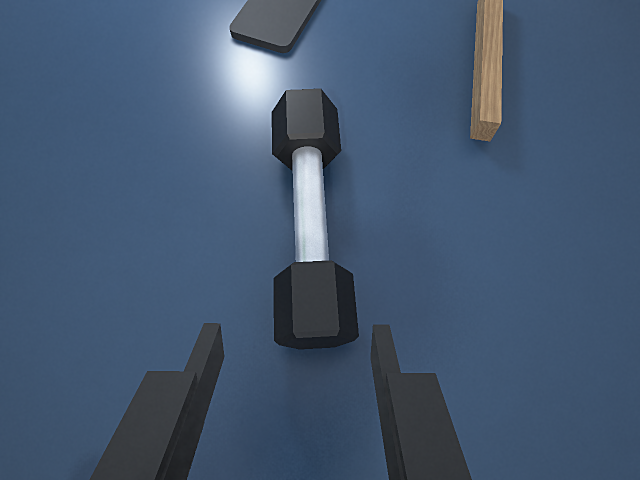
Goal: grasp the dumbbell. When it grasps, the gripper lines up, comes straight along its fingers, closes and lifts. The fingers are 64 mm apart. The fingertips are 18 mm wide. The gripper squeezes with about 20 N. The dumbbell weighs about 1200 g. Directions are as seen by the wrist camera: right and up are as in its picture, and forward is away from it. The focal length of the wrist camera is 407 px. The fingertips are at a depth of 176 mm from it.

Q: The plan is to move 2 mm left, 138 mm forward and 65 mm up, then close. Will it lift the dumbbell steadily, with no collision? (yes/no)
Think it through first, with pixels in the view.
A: Open fingertips: (262, 210) and (345, 211)
Their height above the table: 21 mm
Way in: clear.
The fingers overlap it by 35 mm from their tips.
Width at the pads: 24 mm
Once gripped, the pads press on it head-on.
Weight: about 1200 g
Center of mass: (309, 210)
The pads can hold that.
Answer: yes

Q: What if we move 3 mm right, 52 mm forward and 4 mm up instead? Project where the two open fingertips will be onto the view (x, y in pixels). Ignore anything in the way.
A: (251, 309) and (365, 310)

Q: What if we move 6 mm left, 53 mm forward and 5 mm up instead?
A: (233, 307) and (347, 308)

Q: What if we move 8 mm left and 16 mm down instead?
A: (204, 375) and (352, 376)

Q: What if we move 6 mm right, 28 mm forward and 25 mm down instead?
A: (249, 375) and (377, 376)

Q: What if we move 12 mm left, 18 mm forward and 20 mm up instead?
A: (207, 287) and (341, 288)

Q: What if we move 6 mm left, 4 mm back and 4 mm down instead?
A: (206, 350) and (358, 351)

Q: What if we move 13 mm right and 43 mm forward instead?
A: (267, 319) and (386, 320)

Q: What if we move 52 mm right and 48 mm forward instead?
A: (338, 317) and (454, 318)
